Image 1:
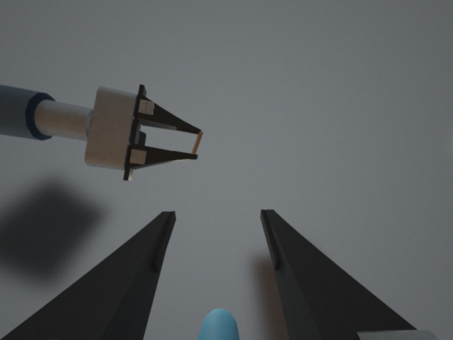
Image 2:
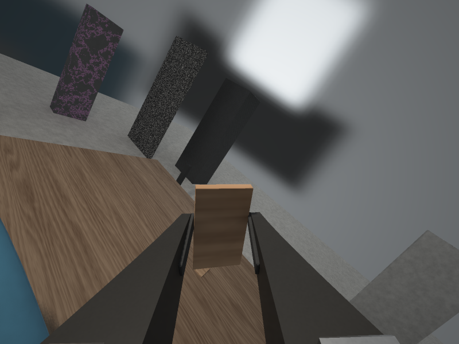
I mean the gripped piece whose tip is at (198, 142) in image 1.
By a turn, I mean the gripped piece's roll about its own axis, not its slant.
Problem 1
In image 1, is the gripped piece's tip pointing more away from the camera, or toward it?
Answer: toward
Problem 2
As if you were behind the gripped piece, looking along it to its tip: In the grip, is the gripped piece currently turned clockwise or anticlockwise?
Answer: anticlockwise
